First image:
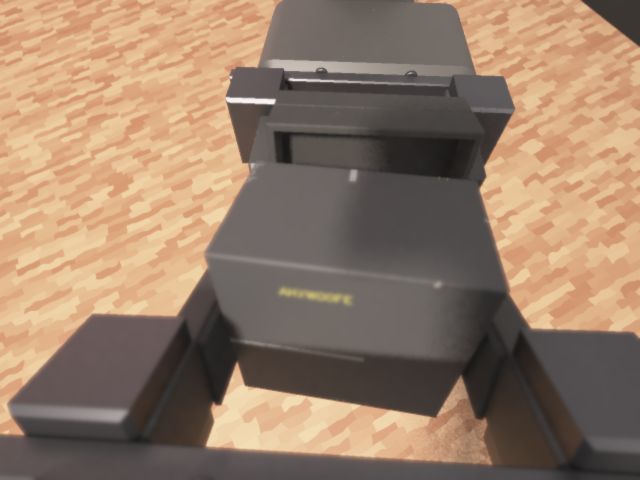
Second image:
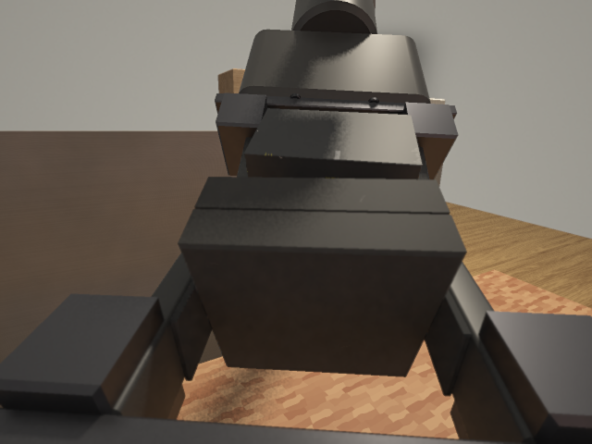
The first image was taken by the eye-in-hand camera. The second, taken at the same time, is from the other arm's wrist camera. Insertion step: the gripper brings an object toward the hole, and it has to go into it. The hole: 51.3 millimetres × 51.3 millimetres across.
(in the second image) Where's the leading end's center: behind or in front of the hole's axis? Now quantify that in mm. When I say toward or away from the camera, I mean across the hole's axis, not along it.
behind, 1 mm
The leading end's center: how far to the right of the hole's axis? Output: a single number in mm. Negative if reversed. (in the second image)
3
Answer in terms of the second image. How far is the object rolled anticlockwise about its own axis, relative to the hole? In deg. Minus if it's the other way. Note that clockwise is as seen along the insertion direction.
0
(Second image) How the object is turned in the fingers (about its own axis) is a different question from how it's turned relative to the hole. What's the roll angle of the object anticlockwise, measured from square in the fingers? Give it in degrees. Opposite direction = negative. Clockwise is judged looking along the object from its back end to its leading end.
-3
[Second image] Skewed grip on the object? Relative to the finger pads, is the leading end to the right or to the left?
left
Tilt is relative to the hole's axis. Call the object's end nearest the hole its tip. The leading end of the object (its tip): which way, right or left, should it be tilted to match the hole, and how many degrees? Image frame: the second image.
Right, 5°
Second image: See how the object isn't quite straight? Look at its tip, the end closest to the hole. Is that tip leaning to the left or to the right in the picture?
Left
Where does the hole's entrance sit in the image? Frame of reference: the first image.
(363, 214)
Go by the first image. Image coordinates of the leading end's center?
(354, 249)
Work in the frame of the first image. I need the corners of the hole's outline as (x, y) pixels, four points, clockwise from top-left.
(273, 130), (475, 139), (429, 275), (284, 266)
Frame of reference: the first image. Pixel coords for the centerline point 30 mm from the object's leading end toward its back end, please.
(342, 345)
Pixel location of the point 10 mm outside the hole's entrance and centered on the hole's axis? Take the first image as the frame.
(364, 236)
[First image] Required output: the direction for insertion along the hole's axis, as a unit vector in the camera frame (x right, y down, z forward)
[0.07, -0.68, 0.73]
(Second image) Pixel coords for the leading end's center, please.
(326, 224)
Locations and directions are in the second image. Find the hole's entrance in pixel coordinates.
(317, 253)
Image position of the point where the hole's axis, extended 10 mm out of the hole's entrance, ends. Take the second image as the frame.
(318, 230)
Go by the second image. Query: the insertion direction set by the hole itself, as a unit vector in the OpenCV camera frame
[-0.07, 0.68, -0.73]
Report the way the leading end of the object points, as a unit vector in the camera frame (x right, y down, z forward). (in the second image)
[-0.16, 0.67, -0.72]
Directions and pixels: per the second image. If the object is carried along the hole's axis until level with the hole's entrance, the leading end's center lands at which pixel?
(326, 256)
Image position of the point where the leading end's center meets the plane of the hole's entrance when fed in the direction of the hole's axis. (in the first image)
(354, 216)
